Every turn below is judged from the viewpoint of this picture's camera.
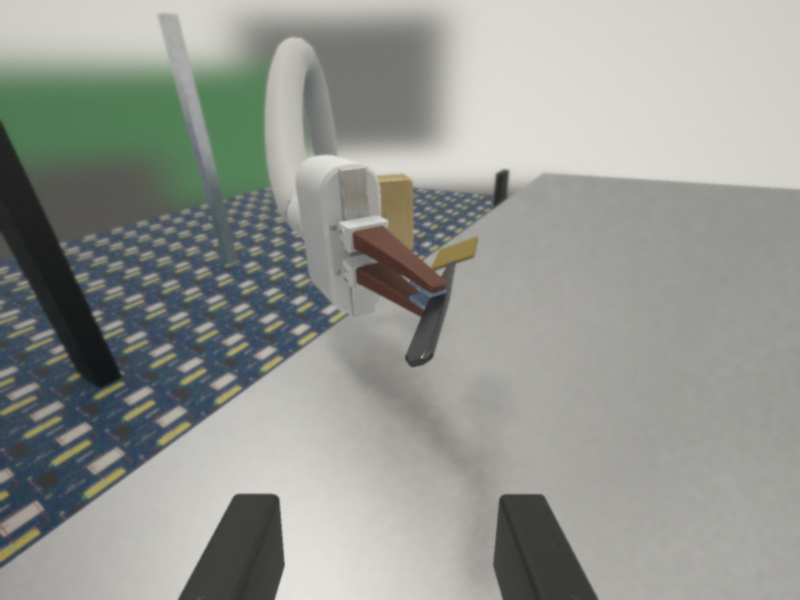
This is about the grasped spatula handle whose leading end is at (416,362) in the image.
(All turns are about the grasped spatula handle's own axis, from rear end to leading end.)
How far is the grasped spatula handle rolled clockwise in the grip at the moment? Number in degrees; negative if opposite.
-24
